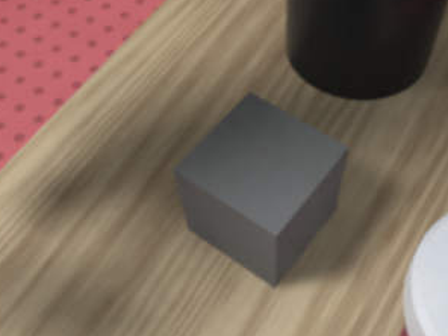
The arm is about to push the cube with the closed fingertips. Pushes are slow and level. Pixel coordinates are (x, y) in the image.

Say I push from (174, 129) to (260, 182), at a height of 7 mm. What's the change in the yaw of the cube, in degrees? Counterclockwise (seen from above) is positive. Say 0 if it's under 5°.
-11
